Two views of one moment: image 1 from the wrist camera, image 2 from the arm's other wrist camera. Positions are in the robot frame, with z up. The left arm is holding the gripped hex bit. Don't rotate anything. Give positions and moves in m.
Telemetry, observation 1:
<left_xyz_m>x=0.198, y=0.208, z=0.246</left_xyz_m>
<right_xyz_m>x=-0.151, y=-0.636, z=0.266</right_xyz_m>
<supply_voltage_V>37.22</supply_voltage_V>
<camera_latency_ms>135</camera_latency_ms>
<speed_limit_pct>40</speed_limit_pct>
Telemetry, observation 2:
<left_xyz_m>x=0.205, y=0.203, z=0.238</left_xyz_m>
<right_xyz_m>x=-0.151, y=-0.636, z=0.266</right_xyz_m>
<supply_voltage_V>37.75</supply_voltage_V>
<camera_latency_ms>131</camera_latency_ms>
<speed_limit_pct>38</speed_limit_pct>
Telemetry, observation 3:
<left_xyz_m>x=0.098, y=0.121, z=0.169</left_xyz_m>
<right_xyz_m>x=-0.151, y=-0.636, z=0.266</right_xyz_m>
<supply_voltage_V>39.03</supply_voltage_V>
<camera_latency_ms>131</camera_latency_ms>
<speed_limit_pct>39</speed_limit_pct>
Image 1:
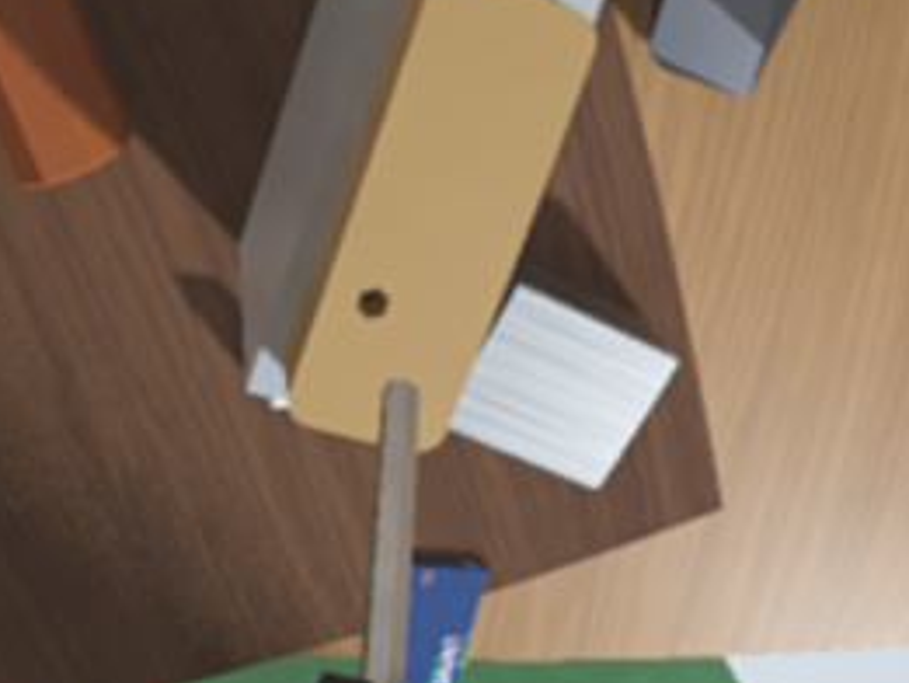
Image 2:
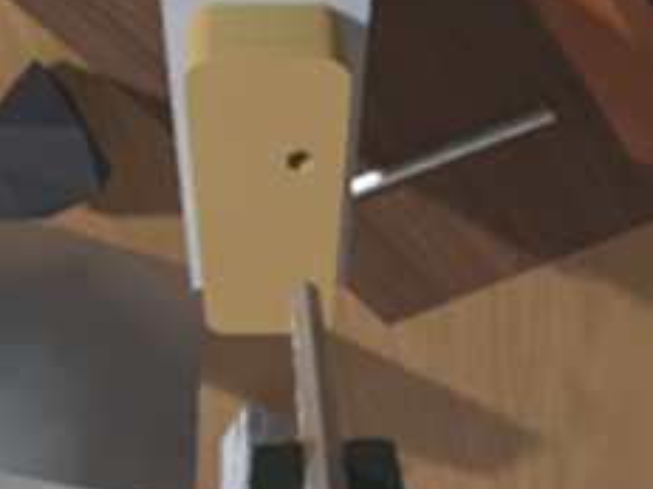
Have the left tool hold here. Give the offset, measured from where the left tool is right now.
x=0.000, y=0.000, z=0.000

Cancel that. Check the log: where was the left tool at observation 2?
x=0.205, y=0.203, z=0.238
